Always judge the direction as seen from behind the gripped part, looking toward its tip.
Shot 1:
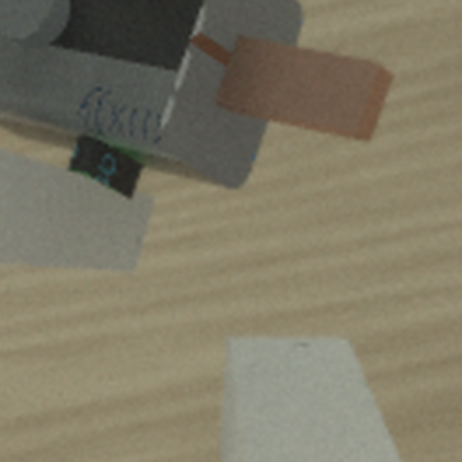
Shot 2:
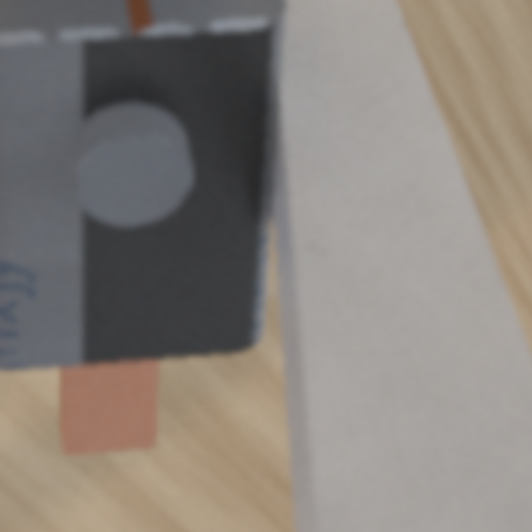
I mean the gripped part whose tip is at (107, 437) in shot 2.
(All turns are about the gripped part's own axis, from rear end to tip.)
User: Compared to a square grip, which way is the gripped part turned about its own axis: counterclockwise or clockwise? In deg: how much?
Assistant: 7.2° counterclockwise

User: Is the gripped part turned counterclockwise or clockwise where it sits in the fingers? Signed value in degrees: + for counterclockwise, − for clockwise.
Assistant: 7.2
